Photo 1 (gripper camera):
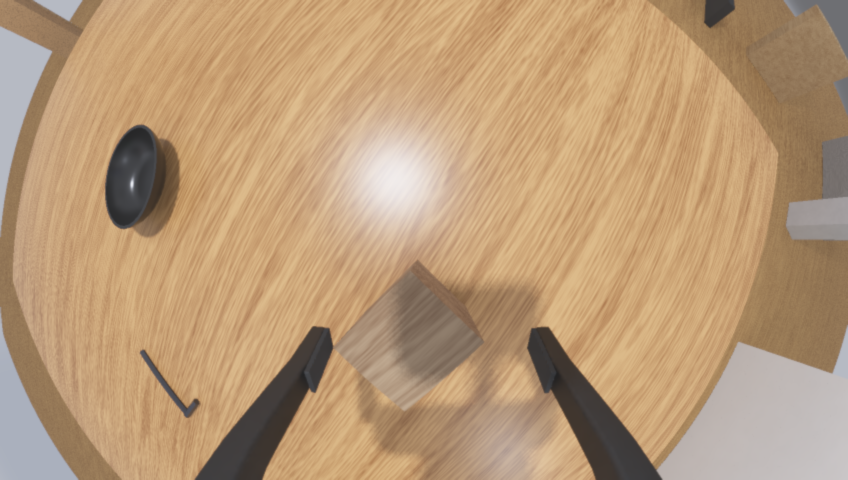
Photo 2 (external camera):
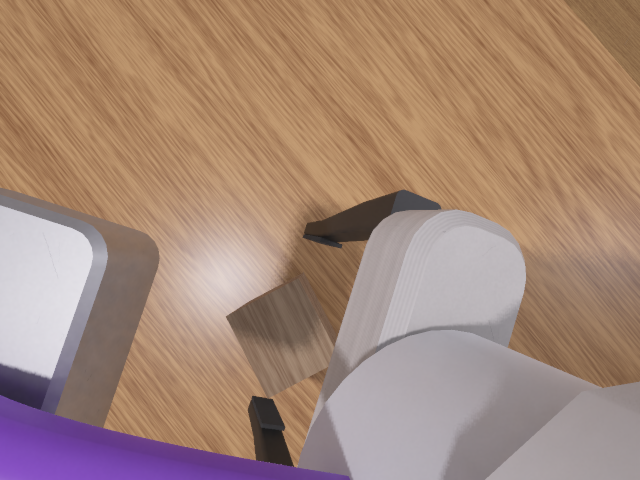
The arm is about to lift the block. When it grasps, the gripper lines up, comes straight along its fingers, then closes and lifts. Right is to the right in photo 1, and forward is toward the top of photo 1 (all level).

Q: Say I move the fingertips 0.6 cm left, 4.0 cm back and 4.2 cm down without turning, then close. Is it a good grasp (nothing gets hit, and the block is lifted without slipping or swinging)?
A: No.
